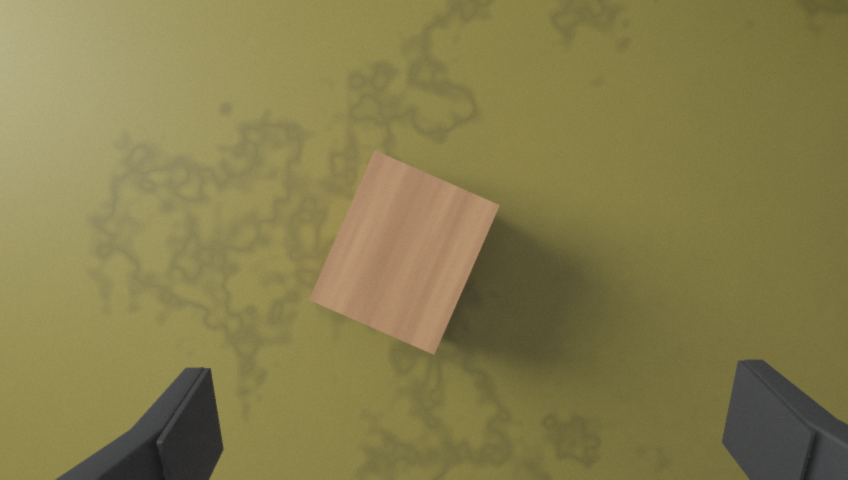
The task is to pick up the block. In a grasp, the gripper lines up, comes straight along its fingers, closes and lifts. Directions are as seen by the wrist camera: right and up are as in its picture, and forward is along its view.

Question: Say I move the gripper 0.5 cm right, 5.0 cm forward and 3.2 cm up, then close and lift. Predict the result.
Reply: It's held firmly, and lifts cleanly.

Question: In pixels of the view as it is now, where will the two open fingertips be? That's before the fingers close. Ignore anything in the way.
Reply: (296, 248) and (653, 244)
